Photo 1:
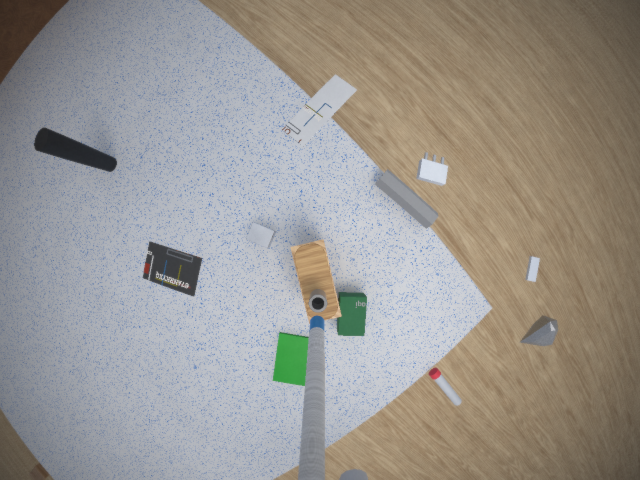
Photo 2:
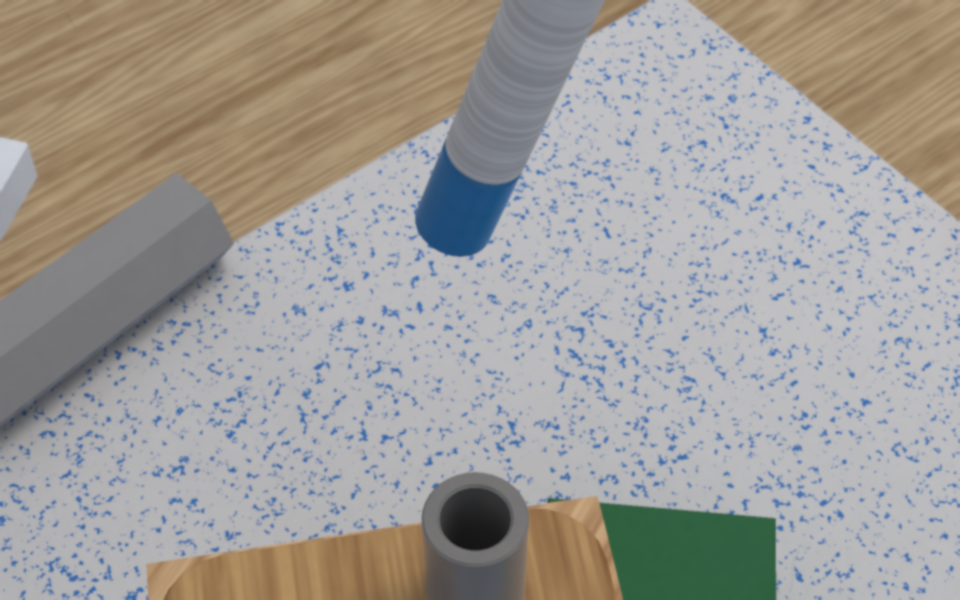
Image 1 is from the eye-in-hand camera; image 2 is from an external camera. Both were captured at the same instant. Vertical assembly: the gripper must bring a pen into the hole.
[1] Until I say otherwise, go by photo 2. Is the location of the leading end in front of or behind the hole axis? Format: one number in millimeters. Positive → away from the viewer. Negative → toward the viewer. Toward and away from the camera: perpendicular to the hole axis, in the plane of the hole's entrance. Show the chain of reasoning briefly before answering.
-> Leading end at (451,229), hole at (475,517)
Gap along the axis ≈ 68.1 mm
Pushed straight in, it lands at (455,516)
Its miss has a component of 1.5 px away from the viewer
Scale that way ≈ 5.89 px/mm
Offset = 1.5 / 5.89 = 0.3 mm
Final answer: 0.3
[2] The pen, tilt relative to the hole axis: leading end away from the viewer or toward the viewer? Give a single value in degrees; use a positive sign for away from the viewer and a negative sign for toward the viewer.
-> 2
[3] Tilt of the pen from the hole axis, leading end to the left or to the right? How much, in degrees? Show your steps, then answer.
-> Leading end at (451,229)
30 mm back along its center line: (526,59)
If it were straight, that would be at (448,46)
The difference has a component of 78.3 px to the right
At about 9.7 px/mm, that's 78.3 / 9.7 = 8.1 mm
Its rear end leans asin(8.1 / 30) = 16° that way, so its leading end points to the left
Final answer: Left, 16°
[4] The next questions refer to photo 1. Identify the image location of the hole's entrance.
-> (317,303)
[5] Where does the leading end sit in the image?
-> (317,321)
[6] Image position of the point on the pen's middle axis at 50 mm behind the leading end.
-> (315,371)
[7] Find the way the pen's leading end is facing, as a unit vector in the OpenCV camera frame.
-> [0.01, -0.27, 0.96]
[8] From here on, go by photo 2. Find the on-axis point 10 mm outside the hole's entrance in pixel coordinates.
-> (475,483)
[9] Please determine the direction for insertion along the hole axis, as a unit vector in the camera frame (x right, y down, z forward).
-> [0.00, 0.60, 0.80]
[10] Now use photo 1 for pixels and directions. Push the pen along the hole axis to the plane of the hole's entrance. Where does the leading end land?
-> (318,300)
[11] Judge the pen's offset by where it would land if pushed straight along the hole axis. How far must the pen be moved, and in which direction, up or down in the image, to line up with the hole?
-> 2.9 mm down
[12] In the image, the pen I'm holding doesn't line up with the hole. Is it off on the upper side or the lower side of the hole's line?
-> upper
